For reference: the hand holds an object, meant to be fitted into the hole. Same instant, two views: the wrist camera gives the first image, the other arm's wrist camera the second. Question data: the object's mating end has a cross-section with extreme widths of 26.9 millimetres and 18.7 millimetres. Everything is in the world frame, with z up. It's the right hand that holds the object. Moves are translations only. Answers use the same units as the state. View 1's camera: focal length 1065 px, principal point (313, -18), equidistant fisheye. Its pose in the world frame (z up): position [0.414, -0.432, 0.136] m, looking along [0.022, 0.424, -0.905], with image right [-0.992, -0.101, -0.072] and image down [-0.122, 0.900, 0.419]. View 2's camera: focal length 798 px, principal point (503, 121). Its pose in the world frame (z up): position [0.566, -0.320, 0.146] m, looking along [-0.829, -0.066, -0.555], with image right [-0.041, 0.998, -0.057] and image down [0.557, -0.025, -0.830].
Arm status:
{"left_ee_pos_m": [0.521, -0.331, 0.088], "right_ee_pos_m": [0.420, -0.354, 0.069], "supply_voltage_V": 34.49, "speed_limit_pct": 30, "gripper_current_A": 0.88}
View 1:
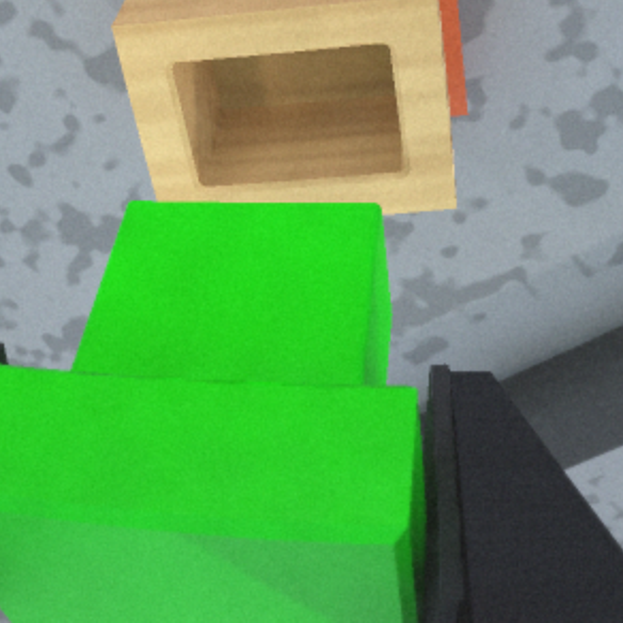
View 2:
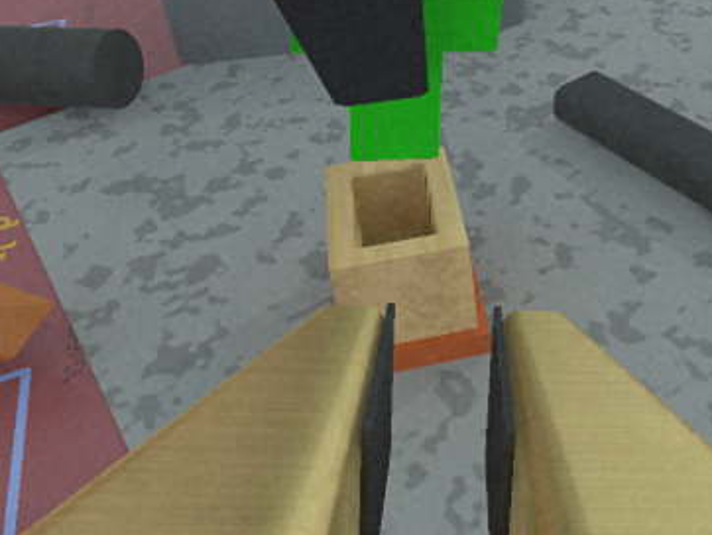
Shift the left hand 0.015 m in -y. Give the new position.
[0.521, -0.346, 0.088]

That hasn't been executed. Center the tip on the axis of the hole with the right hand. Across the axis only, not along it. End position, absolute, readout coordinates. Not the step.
[0.420, -0.357, 0.069]
